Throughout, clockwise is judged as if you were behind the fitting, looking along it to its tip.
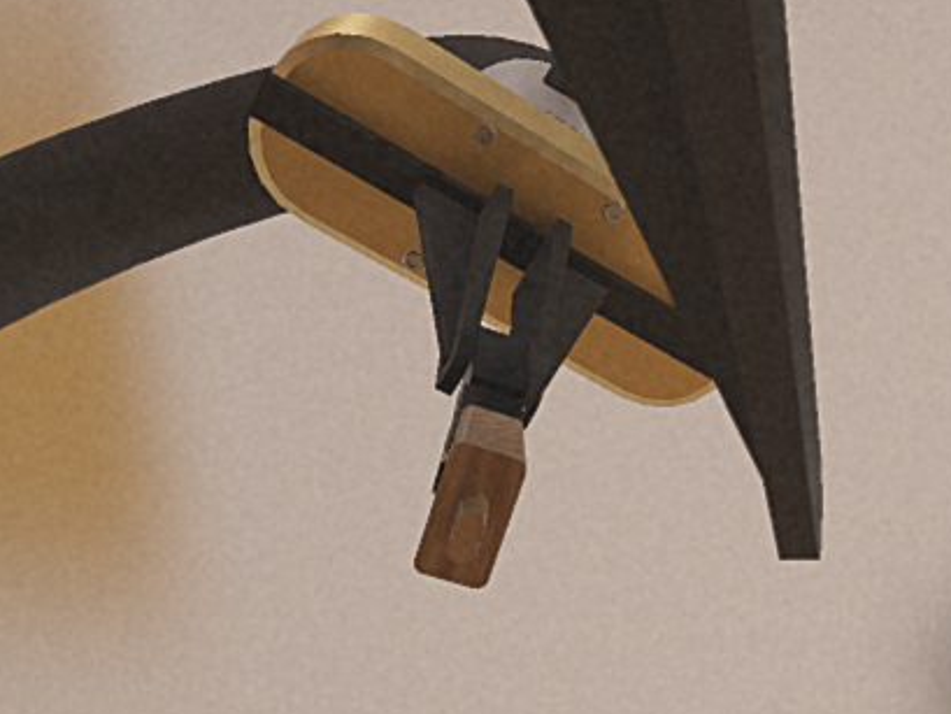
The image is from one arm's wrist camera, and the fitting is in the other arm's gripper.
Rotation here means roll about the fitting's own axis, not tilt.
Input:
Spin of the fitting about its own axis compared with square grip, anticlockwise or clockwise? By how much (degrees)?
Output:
Clockwise, 11°
